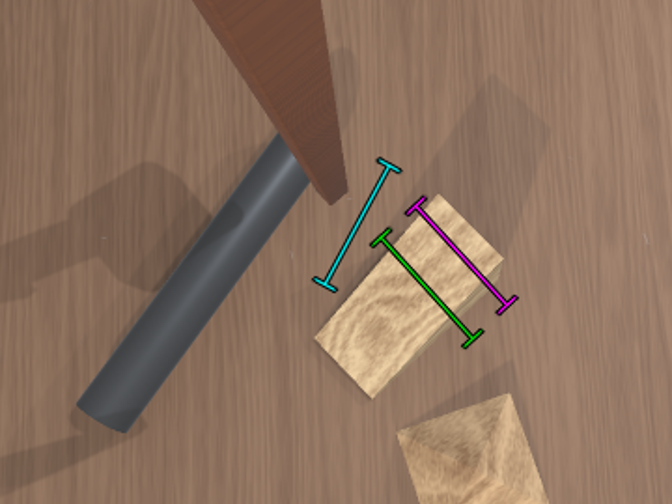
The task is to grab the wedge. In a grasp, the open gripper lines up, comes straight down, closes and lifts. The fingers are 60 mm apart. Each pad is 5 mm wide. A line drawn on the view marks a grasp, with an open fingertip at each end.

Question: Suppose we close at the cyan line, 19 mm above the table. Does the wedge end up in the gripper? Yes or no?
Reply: No
